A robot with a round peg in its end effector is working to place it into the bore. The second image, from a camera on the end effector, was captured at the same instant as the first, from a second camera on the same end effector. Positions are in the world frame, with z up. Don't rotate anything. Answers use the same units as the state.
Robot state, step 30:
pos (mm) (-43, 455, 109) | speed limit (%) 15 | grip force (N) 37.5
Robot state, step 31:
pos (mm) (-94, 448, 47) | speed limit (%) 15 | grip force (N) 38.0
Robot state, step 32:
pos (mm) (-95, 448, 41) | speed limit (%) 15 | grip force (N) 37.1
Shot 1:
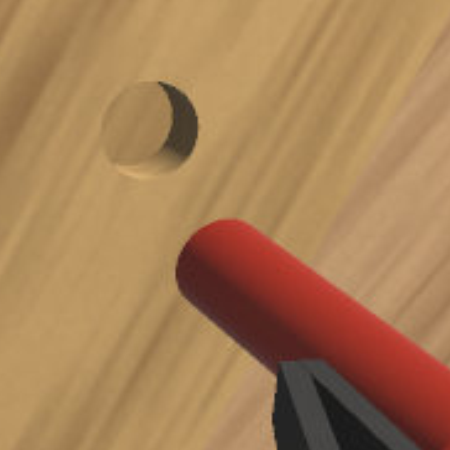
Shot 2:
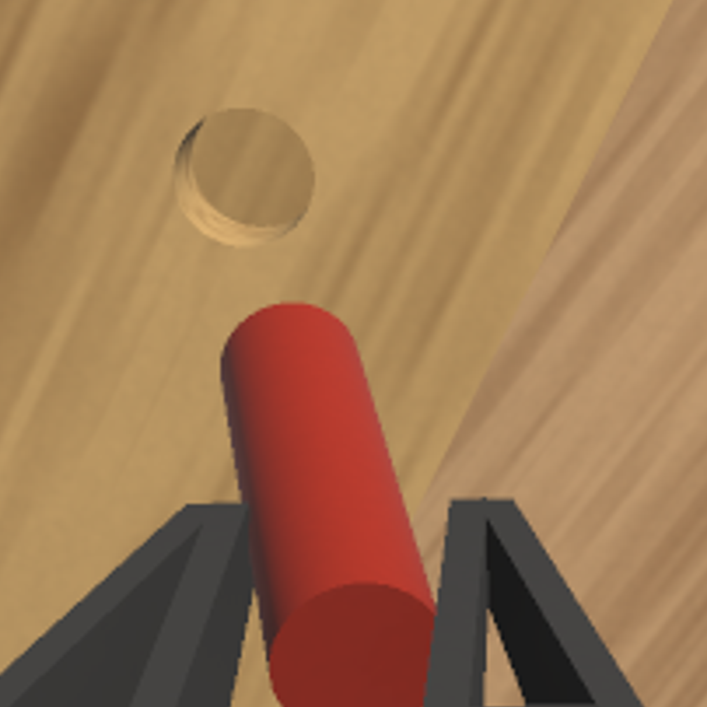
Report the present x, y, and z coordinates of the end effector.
(-95, 448, 41)
